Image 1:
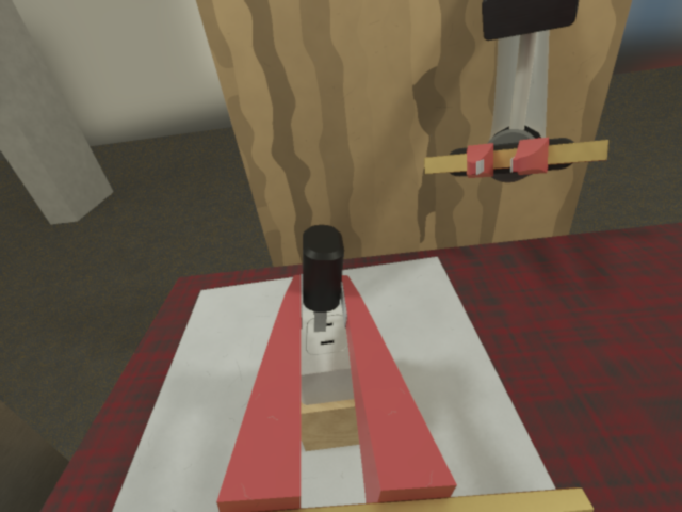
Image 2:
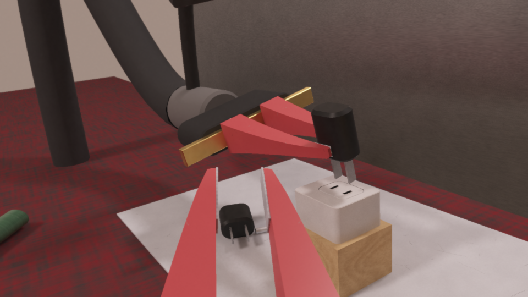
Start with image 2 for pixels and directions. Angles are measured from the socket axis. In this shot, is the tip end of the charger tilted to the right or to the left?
It's tilted to the right.
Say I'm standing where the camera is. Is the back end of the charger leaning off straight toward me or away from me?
Toward
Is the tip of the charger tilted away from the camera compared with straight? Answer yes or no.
yes
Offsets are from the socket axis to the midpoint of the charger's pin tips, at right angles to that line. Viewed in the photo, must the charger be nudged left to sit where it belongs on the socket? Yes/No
Yes
